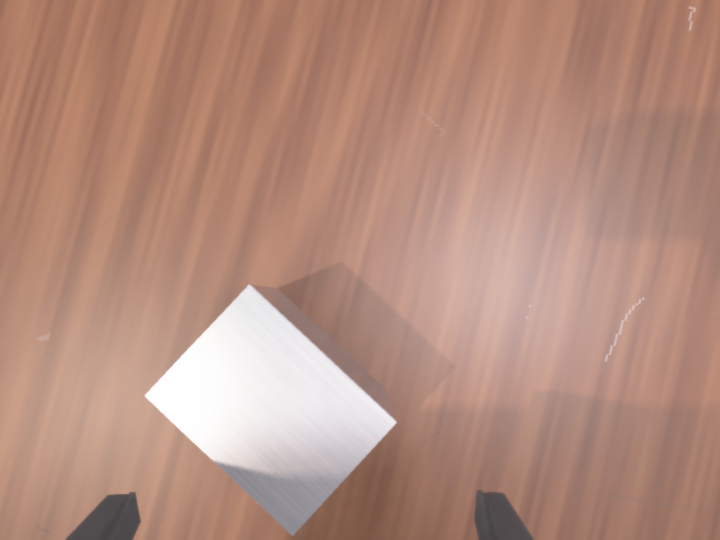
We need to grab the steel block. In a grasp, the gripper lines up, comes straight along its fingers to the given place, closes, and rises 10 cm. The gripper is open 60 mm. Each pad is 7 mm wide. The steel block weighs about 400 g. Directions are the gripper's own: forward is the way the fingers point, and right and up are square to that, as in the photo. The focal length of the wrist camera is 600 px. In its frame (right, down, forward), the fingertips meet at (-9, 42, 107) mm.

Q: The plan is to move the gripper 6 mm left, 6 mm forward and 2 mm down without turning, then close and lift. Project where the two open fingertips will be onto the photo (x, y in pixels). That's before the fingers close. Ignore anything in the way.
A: (118, 490) and (435, 489)

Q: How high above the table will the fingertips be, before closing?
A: 47 mm

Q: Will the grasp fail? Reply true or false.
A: true

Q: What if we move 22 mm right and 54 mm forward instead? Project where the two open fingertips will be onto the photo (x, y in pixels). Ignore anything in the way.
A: (292, 352) and (522, 350)
